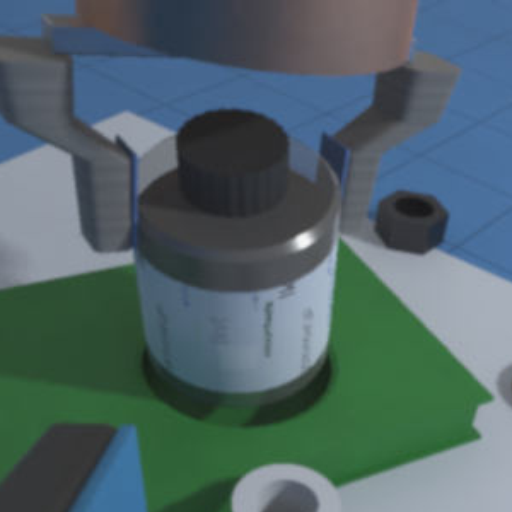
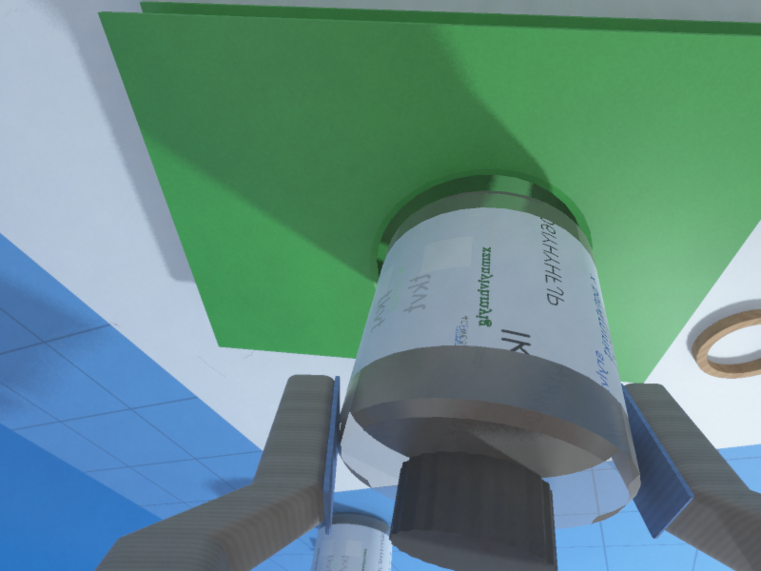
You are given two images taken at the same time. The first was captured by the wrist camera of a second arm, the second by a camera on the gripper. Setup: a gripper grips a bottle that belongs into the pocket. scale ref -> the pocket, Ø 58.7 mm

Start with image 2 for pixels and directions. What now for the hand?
Swing the bottle's back end 7.5° right and 4.4° toward the camera, pivoting on its leading end. Shift the bottle 2.0 mm left and 2.5 mm away from the camera. Then push it straight in.
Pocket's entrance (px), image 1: [238, 360]
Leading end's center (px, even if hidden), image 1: [238, 343]
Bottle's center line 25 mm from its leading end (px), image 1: [236, 281]
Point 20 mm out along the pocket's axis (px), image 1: [240, 306]
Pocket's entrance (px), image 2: [476, 269]
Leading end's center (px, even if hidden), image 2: [483, 270]
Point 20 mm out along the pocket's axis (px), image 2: [482, 318]
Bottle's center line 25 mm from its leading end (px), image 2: [480, 343]
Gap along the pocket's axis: 4.0 mm
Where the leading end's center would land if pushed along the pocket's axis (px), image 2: [482, 262]
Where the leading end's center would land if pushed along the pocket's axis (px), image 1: [237, 353]
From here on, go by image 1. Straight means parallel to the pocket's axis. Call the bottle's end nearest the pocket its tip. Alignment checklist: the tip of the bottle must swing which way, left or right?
left
